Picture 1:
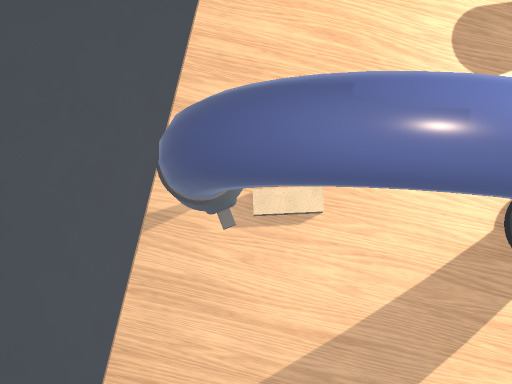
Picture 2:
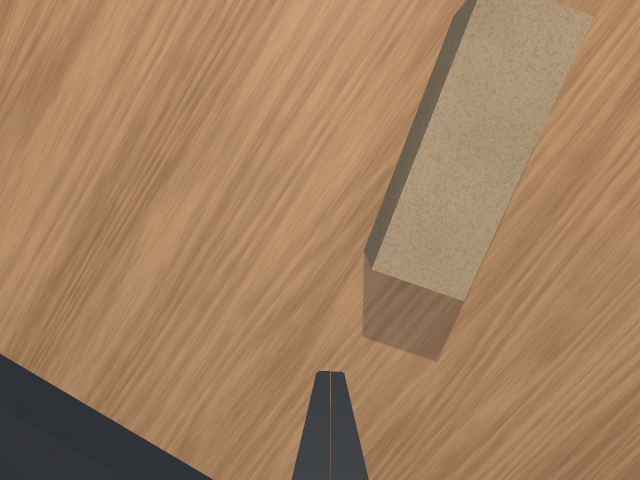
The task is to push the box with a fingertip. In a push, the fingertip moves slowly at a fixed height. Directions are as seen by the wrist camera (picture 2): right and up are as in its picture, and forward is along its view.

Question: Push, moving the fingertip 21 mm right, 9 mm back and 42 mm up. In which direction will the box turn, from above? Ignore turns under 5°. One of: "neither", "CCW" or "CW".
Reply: neither

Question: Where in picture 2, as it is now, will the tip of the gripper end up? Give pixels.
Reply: (405, 241)
